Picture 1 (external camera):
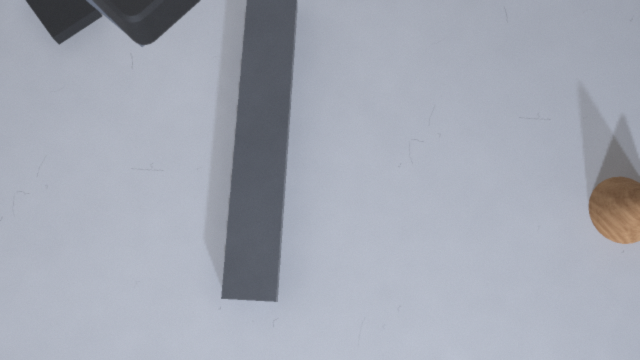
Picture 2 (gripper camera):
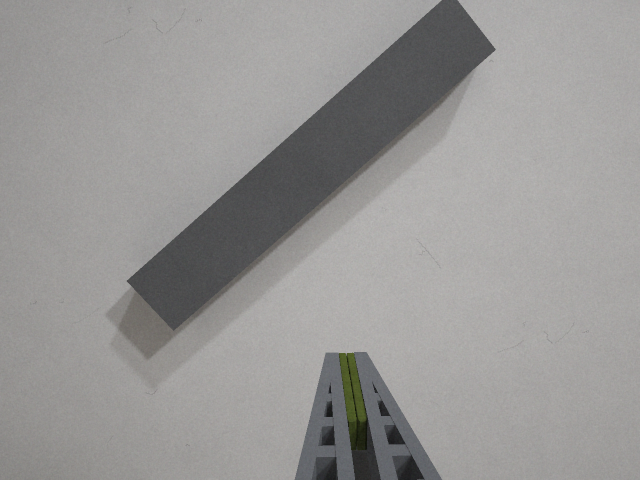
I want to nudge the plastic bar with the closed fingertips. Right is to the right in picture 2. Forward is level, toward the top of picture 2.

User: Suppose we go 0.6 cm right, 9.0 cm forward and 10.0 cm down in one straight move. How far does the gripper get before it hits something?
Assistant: About 10.9 cm
